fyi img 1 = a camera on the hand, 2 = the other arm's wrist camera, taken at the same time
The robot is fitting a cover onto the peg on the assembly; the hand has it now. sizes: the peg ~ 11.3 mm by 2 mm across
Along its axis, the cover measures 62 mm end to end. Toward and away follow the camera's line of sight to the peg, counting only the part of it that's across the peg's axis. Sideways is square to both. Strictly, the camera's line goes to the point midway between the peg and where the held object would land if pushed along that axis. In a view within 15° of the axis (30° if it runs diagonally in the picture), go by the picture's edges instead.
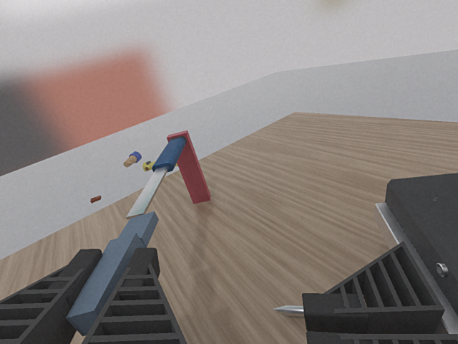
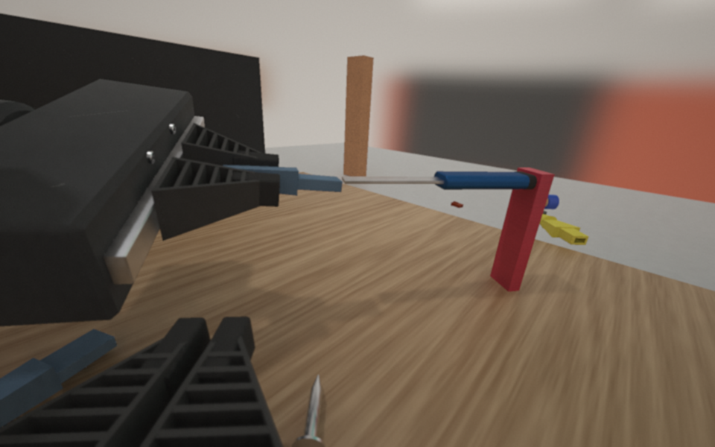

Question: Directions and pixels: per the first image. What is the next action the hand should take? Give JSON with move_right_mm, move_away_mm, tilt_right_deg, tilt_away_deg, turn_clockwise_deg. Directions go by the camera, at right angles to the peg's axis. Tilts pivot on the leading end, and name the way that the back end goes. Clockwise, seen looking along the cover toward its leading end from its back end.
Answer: {"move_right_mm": -5.5, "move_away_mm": 4.8, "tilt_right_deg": 1, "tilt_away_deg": 6, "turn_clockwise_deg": 3}
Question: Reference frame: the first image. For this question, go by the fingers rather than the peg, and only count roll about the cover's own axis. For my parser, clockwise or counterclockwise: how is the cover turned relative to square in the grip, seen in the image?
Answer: counterclockwise
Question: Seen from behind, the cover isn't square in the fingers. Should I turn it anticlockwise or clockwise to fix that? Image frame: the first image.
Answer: clockwise
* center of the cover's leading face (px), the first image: (144, 219)
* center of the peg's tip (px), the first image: (135, 216)
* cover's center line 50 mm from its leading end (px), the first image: (104, 292)
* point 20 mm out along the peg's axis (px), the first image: (121, 240)
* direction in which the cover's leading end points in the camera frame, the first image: [-0.04, -0.39, 0.92]
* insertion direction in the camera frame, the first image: [0.00, -0.48, 0.88]
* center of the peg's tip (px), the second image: (343, 180)
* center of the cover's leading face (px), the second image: (339, 184)
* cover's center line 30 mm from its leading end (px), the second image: (286, 180)
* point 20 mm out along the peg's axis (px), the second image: (310, 180)
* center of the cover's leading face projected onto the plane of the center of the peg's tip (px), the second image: (345, 184)
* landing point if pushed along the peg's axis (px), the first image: (146, 215)
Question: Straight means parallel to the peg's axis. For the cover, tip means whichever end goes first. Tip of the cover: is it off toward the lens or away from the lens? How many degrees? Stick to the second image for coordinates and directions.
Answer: Away from the lens, 5°
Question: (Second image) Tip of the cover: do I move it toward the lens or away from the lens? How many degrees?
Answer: Toward the lens, 5°
